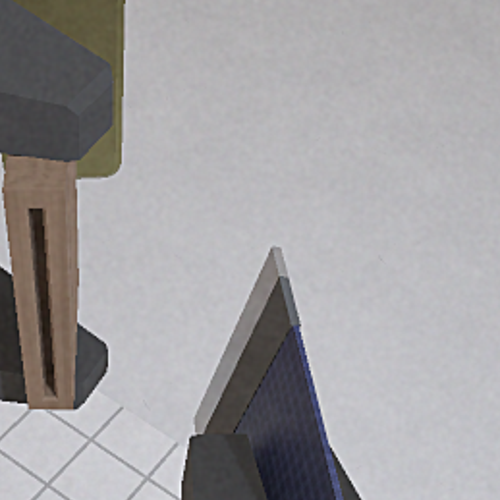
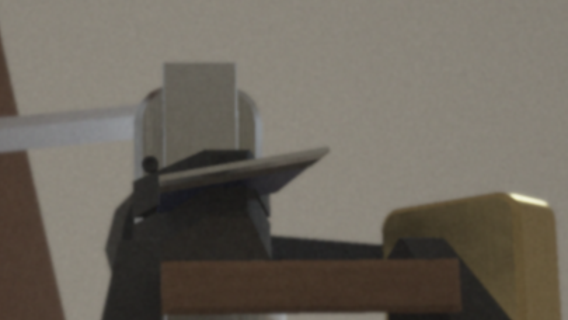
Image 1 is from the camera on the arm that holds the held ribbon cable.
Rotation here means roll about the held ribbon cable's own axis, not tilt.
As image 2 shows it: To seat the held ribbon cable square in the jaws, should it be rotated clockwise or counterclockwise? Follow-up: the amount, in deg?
clockwise, 10°
